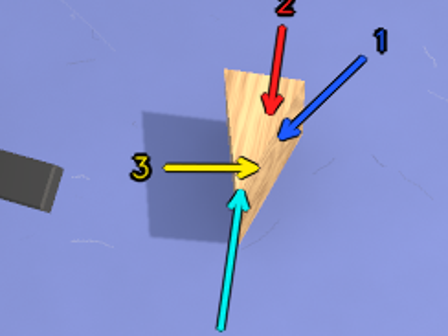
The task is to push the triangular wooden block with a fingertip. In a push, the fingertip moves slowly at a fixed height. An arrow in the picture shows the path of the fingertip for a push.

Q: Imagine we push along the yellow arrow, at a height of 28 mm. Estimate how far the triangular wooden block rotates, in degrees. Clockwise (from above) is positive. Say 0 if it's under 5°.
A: -32
